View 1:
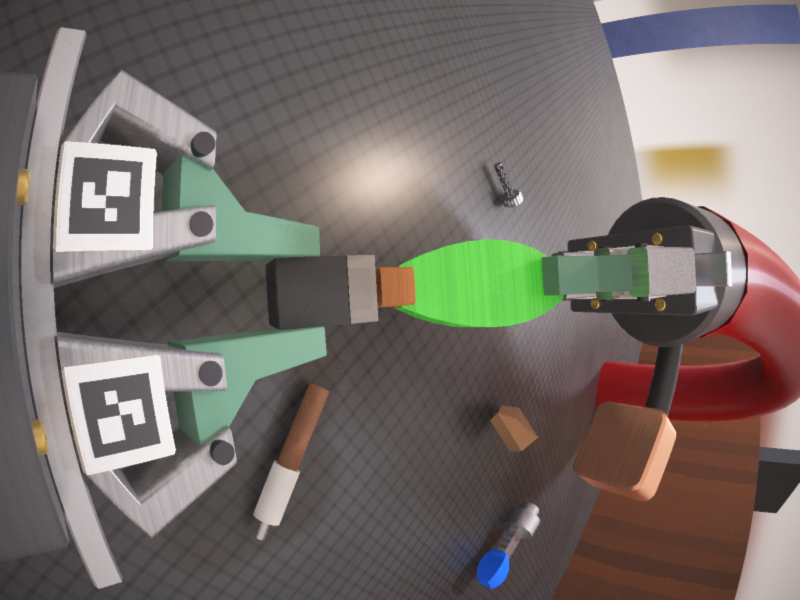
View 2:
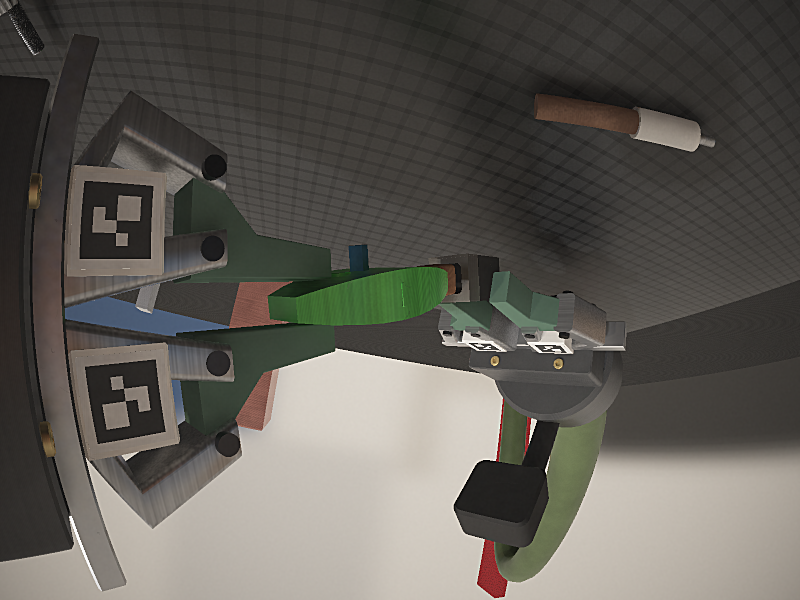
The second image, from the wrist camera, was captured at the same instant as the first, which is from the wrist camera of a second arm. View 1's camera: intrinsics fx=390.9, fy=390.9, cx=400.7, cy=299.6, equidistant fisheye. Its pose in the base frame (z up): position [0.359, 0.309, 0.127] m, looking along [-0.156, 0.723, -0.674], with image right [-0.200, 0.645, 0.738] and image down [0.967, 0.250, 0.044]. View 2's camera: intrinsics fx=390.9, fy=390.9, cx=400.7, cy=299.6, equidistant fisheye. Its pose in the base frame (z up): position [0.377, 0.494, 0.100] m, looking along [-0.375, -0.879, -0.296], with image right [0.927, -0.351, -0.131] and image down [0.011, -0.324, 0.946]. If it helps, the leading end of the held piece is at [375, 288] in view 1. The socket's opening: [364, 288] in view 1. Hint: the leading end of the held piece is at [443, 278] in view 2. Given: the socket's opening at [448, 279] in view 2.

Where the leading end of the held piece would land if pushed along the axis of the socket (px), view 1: [364, 288]

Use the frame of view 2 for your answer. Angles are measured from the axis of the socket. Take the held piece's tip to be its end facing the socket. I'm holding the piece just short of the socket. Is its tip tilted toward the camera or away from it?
Away from the camera.

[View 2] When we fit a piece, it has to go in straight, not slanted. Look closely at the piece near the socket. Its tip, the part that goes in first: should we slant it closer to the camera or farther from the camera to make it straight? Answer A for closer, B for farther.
A
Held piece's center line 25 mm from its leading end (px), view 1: [459, 285]

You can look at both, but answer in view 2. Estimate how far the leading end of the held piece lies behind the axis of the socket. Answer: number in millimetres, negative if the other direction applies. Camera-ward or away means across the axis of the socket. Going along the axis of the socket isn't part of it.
0

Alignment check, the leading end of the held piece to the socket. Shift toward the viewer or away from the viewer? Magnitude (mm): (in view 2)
0 mm
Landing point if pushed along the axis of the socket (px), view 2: [448, 279]
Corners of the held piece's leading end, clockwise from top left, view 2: [430, 264], [454, 264], [456, 293], [432, 292]
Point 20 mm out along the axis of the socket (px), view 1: [430, 284]
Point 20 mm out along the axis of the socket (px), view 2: [411, 278]
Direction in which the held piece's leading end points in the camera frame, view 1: [-0.93, 0.04, -0.36]
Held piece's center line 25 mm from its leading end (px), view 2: [395, 287]

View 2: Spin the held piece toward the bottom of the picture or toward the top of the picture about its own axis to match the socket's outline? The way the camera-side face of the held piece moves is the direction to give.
Up

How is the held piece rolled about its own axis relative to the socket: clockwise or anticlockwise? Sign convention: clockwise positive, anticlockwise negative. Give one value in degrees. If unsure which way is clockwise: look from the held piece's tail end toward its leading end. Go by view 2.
4.3

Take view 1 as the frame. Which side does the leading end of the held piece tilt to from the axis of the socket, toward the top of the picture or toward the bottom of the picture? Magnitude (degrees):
1.4° up
